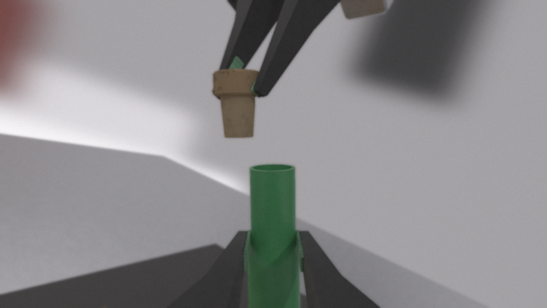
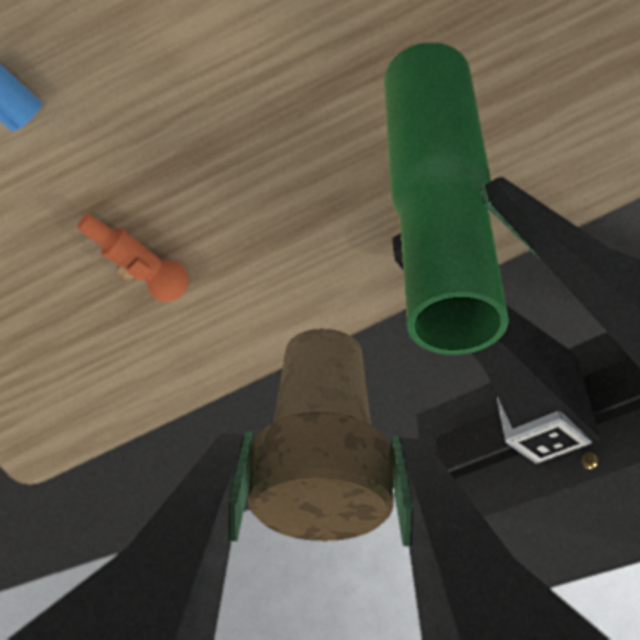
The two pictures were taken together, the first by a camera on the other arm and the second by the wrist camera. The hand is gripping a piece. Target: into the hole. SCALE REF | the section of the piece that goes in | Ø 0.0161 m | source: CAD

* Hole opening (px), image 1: (272, 167)
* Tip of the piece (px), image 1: (238, 137)
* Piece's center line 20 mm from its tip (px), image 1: (237, 94)
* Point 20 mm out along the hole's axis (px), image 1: (271, 118)
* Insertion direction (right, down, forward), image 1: [0.01, 0.99, 0.12]
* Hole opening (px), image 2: (457, 324)
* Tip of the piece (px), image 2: (323, 352)
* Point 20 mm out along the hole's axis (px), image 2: (468, 414)
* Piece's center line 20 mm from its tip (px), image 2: (321, 452)
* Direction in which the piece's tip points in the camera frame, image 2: [0.04, -0.71, 0.70]
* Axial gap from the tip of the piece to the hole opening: 11.4 mm
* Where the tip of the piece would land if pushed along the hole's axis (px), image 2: (324, 303)
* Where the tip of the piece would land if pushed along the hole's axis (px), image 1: (239, 160)

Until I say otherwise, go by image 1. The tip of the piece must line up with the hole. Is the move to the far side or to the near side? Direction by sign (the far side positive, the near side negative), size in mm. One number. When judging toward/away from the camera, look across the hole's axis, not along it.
-21.7
